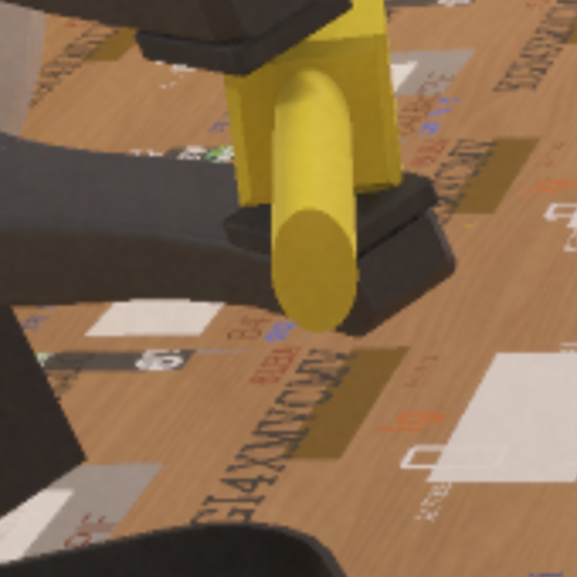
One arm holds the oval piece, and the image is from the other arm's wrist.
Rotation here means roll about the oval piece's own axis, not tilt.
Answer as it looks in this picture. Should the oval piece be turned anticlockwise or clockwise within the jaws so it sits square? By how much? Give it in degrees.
16 deg anticlockwise
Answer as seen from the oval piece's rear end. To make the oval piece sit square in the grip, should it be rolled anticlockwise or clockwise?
Clockwise
